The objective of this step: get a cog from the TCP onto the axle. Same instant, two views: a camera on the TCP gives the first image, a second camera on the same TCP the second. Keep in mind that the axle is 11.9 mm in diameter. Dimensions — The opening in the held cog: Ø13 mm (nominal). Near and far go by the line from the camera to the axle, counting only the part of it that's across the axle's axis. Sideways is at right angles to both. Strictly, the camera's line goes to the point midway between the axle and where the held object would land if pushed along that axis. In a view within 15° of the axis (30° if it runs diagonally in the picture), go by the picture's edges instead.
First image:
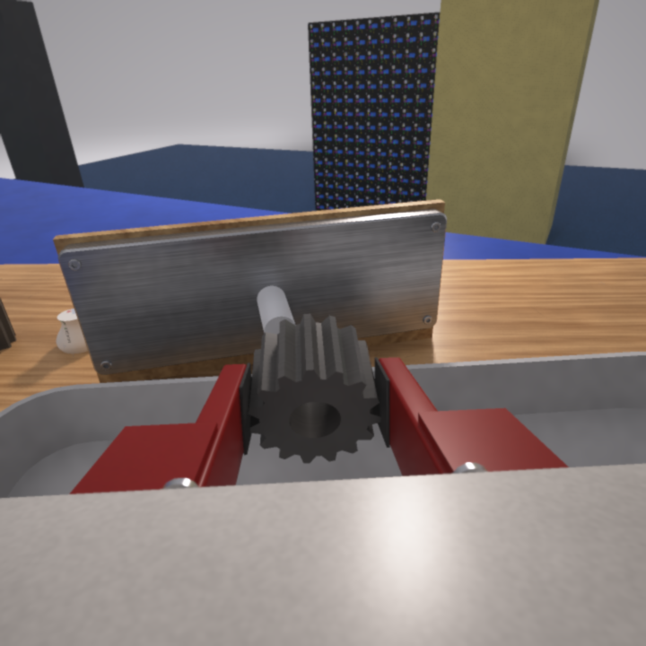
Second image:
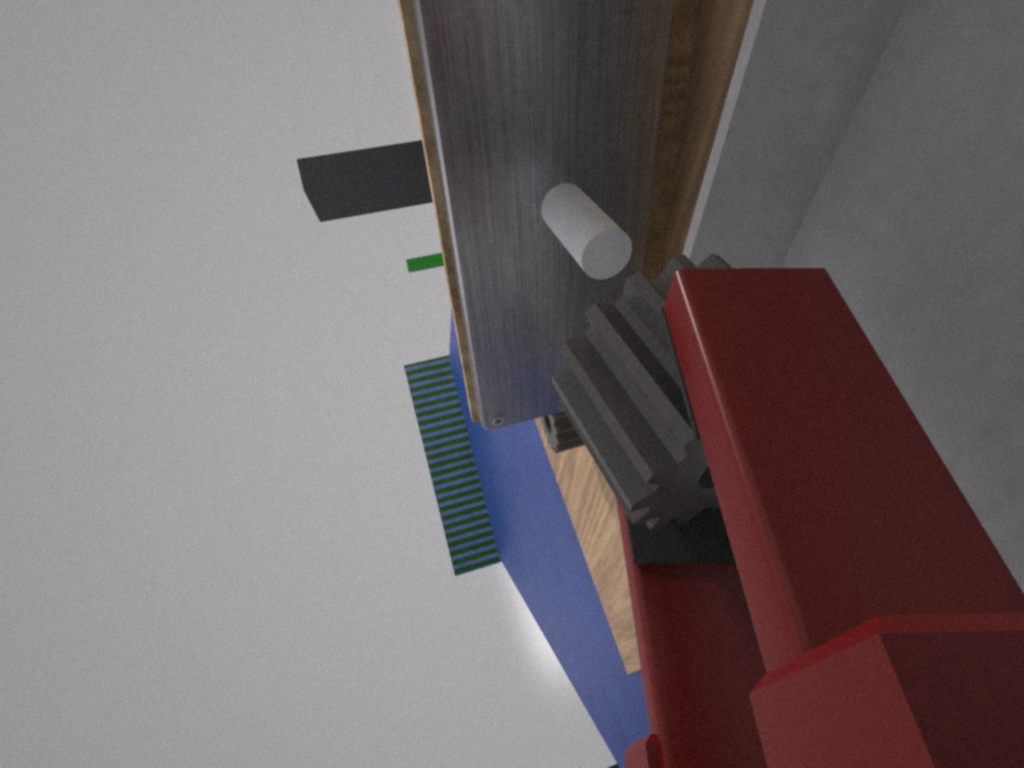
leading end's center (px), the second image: (647, 343)
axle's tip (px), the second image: (606, 255)
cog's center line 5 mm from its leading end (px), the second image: (665, 365)
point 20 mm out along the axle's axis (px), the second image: (649, 302)
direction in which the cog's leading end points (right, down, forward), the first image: [-0.06, -0.58, 0.81]
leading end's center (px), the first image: (311, 361)

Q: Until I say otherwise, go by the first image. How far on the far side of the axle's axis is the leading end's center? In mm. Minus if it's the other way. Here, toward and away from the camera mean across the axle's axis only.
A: -8

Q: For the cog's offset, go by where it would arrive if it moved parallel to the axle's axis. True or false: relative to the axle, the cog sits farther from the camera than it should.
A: False
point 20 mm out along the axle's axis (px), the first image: (288, 360)
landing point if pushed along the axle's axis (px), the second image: (566, 242)
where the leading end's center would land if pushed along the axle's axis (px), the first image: (291, 306)
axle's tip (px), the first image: (280, 330)
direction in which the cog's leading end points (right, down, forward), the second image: [-0.40, -0.71, 0.57]

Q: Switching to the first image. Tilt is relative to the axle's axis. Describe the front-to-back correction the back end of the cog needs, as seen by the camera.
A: Leaning toward the camera

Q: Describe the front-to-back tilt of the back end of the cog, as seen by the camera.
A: Leaning away from the camera
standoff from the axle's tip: 37 mm

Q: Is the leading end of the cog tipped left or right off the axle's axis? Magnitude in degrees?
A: right, 10°

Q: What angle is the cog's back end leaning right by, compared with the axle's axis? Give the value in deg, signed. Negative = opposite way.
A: -10
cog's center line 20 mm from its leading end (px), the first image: (314, 411)
